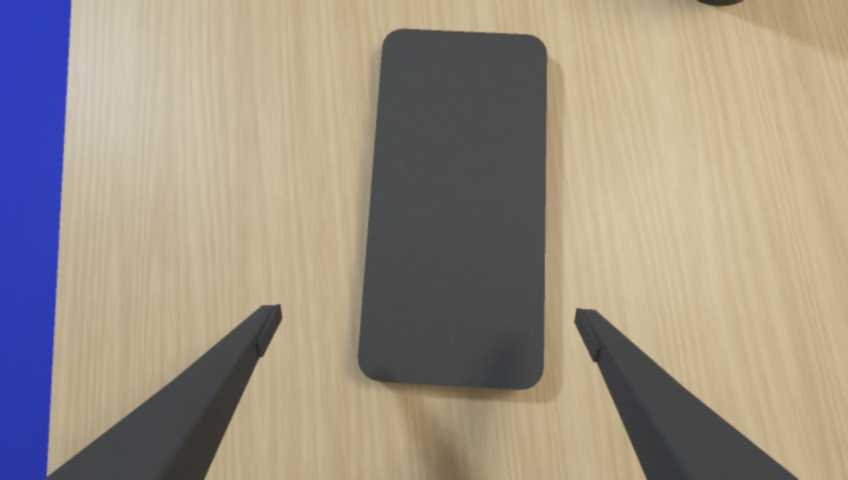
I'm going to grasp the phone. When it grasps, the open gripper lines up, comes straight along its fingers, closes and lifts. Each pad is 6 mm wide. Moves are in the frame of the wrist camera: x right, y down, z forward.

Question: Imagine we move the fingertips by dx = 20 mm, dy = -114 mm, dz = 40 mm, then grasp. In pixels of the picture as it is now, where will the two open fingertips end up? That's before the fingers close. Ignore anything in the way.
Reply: (358, 20) and (591, 21)

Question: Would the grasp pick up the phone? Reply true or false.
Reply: false

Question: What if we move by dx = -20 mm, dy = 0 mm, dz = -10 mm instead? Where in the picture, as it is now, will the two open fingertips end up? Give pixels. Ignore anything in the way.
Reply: (207, 315) and (519, 319)

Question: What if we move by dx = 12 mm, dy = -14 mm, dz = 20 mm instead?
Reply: (332, 265) and (590, 268)

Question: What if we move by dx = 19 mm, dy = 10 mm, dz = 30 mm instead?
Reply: (352, 324) and (597, 327)

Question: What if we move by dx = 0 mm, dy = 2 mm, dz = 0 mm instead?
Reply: (282, 316) and (574, 320)

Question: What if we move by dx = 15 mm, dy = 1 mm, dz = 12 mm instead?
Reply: (334, 308) and (606, 311)

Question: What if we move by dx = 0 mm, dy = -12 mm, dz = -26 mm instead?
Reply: (252, 283) and (606, 287)

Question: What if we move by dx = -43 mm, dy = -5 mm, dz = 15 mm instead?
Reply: (175, 291) and (441, 294)
